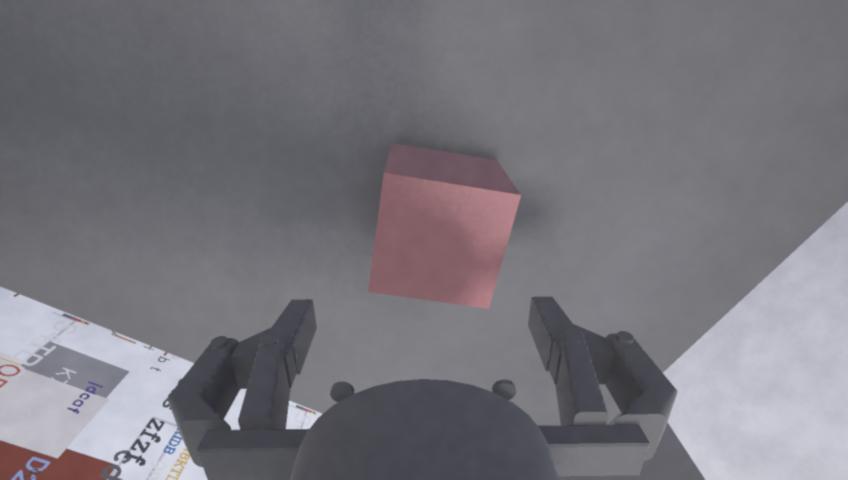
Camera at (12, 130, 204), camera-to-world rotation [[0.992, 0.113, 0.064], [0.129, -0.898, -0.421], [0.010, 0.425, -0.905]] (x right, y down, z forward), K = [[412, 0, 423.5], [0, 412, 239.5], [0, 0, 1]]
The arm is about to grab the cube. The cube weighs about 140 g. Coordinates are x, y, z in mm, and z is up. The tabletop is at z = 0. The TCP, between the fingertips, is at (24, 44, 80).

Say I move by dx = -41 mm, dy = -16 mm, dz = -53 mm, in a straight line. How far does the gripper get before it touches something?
About 36 mm

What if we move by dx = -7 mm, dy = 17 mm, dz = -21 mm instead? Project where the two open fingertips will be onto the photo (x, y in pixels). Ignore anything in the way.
(310, 246) and (510, 243)

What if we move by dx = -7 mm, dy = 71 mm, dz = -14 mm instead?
(307, 103) and (549, 101)
